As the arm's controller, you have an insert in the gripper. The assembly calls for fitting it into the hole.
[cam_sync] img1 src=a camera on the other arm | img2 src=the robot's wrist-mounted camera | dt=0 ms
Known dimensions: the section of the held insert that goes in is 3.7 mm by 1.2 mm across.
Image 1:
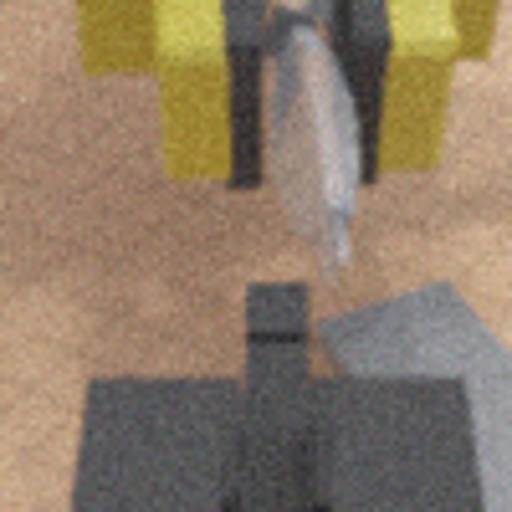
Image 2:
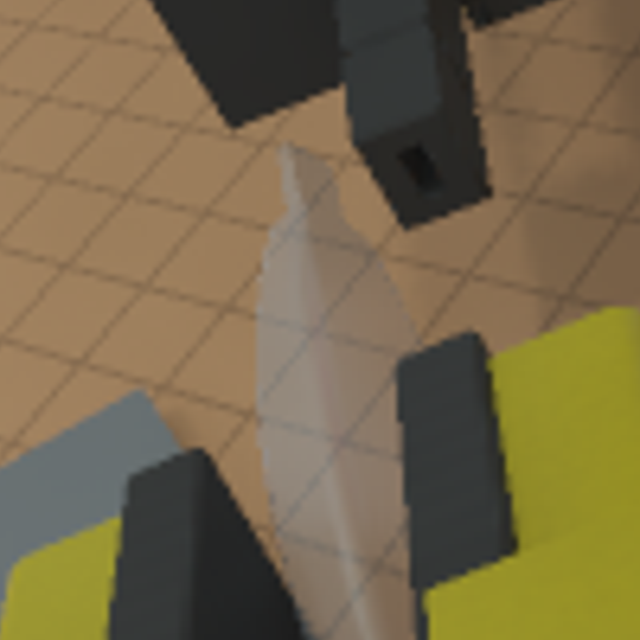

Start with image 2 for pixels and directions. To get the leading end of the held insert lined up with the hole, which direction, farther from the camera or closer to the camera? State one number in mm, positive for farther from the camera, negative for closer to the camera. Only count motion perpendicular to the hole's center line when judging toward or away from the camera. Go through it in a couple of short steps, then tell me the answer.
Image 2: tip at [304, 159], hole at [422, 172]
Image 1: tip at [337, 274], hole at [277, 313]
Let g be the gap along the axis, d the offset away from image 2's camera, and s the offset to the right in image 2
s ≈ -7.6 mm
In image 2 it looks -1.9 mm out along the axis: 0.62 g + 0.78 d + 0.03 s = -1.9
In image 1 it looks 4.2 mm out along the axis: 0.61 g - 0.75 d - 0.27 s = 4.2
Solving: g = 0.4 mm, d = -2.5 mm
Final answer: 2.5

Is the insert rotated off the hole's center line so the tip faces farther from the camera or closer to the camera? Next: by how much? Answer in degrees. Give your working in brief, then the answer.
If it were straight, the insert would be seen about 38° from end-on
It's seen about 37° from end-on
Its rear end leans 38 - 37 = 1° closer to the camera, so its tip points farther from the camera
Final answer: 1° farther

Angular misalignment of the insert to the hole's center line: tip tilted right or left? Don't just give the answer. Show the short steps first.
Tip at [304, 159]
30 mm back along its center line: [369, 484]
If it were straight, that would be at [328, 493]
The difference has a component of 42.0 px right
At about 18.14 px/mm, that's 42.0 / 18.14 = 2.3 mm
Its rear end leans asin(2.3 / 30) = 4° that way, so its tip points left
Final answer: left
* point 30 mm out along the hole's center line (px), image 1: [278, 164]
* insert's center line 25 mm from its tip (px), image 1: [315, 152]
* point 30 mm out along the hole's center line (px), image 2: [466, 503]
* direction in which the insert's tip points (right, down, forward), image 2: [-0.12, -0.63, 0.77]
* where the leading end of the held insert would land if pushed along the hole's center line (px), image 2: [304, 154]
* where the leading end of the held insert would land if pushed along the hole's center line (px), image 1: [337, 276]

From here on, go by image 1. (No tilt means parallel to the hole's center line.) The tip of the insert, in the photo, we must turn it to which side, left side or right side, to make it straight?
left

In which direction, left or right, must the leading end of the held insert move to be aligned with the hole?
left

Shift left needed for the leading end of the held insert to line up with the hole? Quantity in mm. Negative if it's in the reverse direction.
6.5
